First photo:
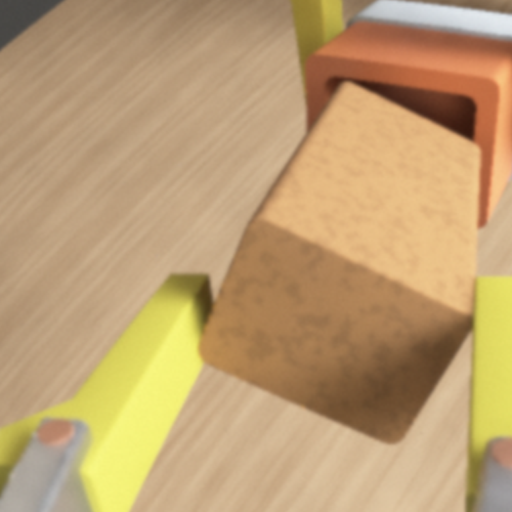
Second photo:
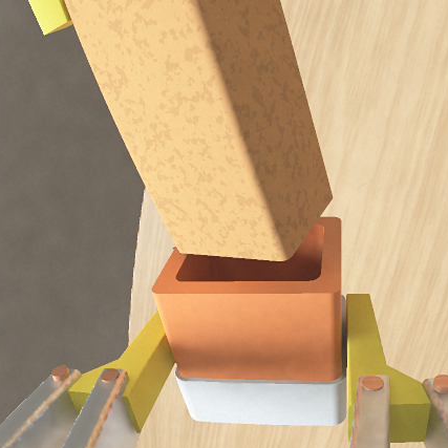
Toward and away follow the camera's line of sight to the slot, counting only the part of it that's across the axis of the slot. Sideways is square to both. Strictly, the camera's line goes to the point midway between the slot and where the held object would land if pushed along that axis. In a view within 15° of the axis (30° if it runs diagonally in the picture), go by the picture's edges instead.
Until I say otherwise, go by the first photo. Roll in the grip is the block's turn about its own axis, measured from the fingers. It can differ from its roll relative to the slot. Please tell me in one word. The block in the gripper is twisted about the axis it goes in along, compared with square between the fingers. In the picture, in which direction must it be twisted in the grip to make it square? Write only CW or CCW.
CCW

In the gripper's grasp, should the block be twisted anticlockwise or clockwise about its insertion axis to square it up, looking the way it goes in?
Anticlockwise

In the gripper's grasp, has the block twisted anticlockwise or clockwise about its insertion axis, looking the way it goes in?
Clockwise

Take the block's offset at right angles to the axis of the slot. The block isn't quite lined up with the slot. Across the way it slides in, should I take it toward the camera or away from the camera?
toward

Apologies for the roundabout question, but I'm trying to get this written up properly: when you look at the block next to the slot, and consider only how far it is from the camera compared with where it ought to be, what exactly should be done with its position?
Move it closer to the camera

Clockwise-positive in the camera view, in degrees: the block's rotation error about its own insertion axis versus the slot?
23°

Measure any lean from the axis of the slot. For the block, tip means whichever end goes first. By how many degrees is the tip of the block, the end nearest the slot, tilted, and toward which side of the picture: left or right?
7° to the left

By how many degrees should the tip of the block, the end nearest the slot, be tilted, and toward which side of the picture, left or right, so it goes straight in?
7° to the right

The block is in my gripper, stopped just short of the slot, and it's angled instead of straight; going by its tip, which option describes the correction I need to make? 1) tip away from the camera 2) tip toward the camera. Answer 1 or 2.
2

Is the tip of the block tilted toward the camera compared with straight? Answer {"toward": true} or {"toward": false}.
{"toward": false}
